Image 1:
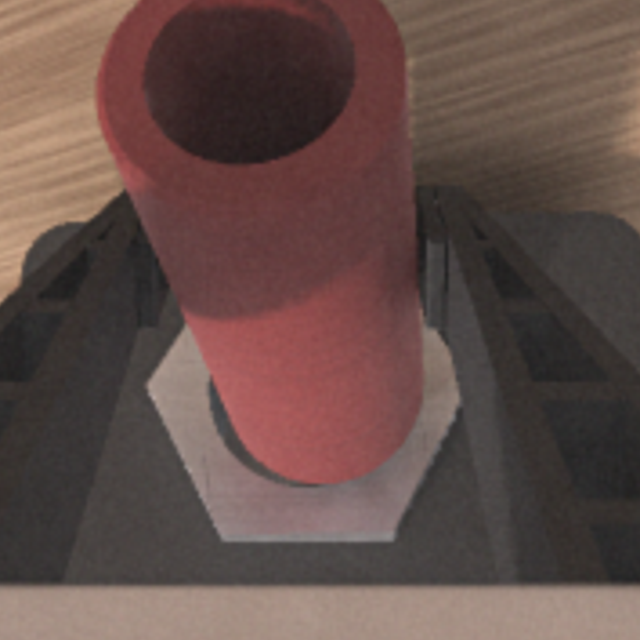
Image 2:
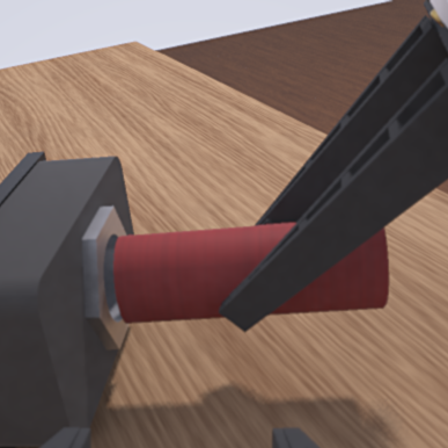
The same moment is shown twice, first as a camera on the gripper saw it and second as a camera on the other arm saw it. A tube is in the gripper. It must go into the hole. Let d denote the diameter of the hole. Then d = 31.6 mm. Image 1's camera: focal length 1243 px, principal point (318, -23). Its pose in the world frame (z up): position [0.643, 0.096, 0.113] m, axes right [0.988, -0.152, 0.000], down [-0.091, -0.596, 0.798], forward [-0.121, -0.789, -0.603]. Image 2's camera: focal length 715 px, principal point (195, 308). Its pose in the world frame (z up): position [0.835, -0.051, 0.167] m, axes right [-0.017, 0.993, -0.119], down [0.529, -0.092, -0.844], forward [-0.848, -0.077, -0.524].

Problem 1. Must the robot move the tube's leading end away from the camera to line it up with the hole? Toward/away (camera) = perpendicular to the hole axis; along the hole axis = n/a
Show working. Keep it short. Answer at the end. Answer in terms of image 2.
Image 2: tip at (124, 279), hole at (116, 278)
Image 1: tip at (324, 379), hole at (307, 383)
Let g be the gap along the axis, d the offset away from image 2's camera, and s the offset downward in image 2
s ≈ 0.8 mm
In image 2 it looks 2.8 mm out along the axis: 0.96 g + 0.28 d = 2.8
In image 1 it looks 2.7 mm across the axis (right is positive): -0.79 d + 0.61 s = 2.7
Solving: g = 3.7 mm, d = -2.8 mm
Answer: Yes
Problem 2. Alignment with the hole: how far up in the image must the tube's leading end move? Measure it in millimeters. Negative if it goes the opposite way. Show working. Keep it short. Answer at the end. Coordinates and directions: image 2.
Tip at (124, 279), hole at (116, 278)
Gap along the axis ≈ 3.7 mm
Pushed straight in, it lands at (114, 280)
Its miss has a component of 2.1 px down in the image
Scale that way ≈ 2.81 px/mm
Offset = 2.1 / 2.81 = 0.7 mm
Answer: +0.7
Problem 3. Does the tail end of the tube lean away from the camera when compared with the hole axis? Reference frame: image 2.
Yes
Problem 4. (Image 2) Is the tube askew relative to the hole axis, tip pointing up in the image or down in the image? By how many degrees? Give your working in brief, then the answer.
Tip at (124, 279)
50 mm back along its center line: (265, 270)
If it were straight, that would be at (265, 274)
The difference has a component of 3.8 px up in the image
At about 2.92 px/mm, that's 3.8 / 2.92 = 1.3 mm
Its tail end leans asin(1.3 / 50) = 1° that way, so its tip points down in the image
Answer: 1° down
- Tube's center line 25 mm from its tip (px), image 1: (309, 318)
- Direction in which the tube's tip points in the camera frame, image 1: [0.09, 0.60, 0.80]
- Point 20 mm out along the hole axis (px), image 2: (171, 275)
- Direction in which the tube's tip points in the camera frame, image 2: [-0.99, 0.06, 0.13]
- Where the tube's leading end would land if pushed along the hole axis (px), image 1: (325, 387)
